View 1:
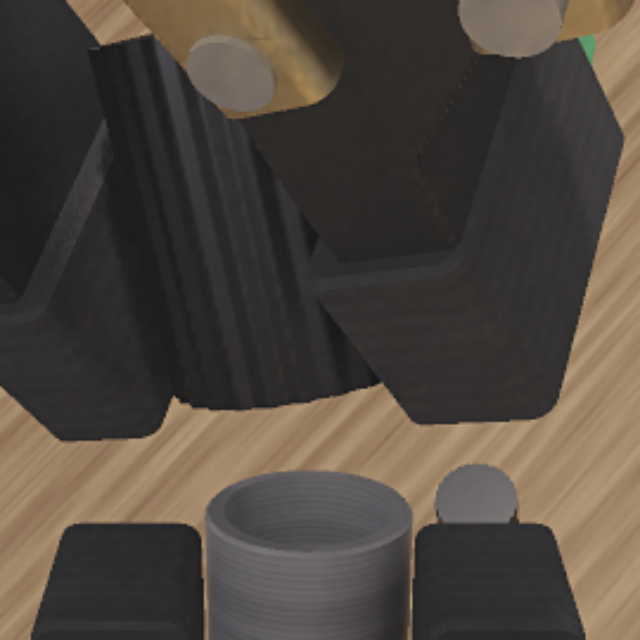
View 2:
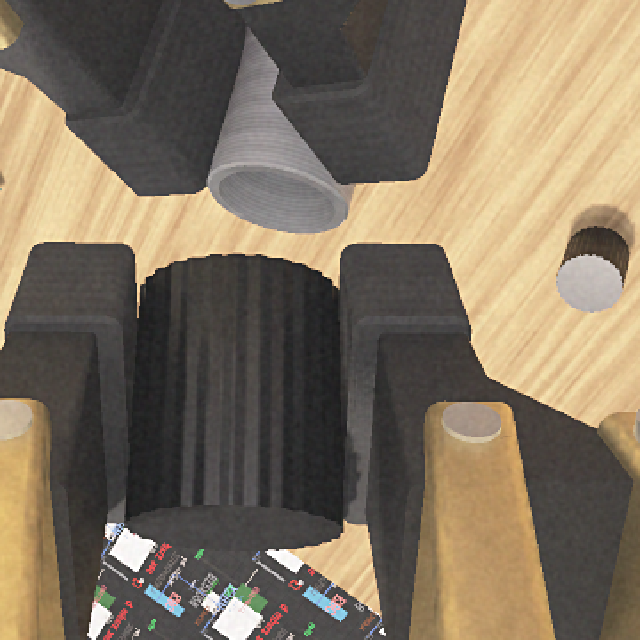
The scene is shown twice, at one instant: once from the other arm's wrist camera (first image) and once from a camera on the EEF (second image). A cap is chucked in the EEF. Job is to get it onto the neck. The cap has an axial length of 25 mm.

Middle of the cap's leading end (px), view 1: (315, 362)
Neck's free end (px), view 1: (308, 508)
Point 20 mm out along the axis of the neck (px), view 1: (309, 262)
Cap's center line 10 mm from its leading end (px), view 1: (287, 231)
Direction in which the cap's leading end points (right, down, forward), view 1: [0.21, 0.92, 0.34]
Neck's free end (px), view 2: (276, 201)
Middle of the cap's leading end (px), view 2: (239, 296)
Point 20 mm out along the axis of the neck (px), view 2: (234, 363)
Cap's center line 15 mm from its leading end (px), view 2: (236, 429)
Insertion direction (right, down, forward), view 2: [0.24, -0.89, 0.39]
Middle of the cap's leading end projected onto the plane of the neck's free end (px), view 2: (266, 194)
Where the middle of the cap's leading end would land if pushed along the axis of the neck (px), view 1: (314, 516)

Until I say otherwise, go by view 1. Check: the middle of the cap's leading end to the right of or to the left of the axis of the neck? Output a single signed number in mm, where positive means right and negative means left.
0

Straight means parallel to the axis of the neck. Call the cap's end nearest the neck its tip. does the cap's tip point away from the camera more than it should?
no

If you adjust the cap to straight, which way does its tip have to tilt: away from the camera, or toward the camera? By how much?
Away from the camera, 4.2 degrees

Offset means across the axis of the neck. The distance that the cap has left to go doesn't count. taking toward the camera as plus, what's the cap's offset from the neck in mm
+2 mm

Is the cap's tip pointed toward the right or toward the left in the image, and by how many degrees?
Toward the right, 12.1°

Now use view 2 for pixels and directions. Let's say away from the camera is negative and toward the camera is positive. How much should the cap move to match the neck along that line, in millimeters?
-1 mm

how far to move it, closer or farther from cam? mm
farther, 1 mm
